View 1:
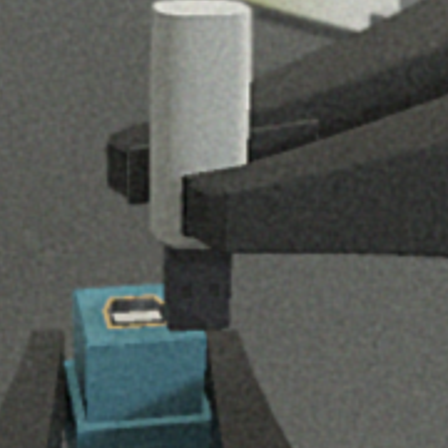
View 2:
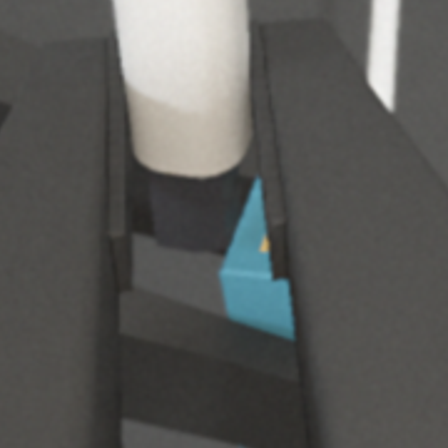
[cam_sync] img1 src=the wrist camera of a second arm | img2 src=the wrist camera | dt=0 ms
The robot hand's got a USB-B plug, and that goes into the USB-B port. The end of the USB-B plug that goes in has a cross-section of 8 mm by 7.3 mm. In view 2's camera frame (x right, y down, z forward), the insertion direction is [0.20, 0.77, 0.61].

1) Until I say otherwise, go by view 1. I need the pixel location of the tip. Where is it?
[193, 320]

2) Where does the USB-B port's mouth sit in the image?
[137, 311]

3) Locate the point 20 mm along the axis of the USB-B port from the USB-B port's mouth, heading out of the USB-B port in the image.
[139, 177]

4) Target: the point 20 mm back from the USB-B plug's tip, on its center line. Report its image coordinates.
[197, 172]

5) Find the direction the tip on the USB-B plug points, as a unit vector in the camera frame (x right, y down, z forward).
[0.00, 0.88, 0.47]

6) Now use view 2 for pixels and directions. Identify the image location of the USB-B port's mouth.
[310, 224]

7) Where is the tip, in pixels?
[201, 227]

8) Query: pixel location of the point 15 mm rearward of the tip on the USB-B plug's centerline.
[191, 118]

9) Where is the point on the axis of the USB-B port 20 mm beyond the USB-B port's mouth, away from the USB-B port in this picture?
[288, 76]

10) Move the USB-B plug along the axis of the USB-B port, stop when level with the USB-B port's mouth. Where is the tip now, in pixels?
[206, 253]

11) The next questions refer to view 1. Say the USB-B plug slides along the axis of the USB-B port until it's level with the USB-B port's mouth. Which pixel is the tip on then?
[192, 344]

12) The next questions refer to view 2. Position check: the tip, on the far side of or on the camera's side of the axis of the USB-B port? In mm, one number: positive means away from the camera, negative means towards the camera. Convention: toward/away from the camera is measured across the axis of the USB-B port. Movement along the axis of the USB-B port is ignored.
-1.7

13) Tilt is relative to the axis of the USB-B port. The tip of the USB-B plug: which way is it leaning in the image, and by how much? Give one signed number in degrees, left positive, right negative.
5°

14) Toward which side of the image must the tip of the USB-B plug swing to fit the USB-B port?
Right

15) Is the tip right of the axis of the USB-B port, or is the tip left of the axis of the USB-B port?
left

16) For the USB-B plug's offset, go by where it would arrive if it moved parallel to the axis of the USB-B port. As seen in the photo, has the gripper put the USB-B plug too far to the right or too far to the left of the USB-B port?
It has put it too far to the left.

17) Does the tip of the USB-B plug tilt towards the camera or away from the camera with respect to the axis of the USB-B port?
away

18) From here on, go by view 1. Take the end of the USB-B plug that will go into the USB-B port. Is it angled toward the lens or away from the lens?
Toward the lens

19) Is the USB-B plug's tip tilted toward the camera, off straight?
Yes.

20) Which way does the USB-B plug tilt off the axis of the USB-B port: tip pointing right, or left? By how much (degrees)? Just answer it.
1 degree right
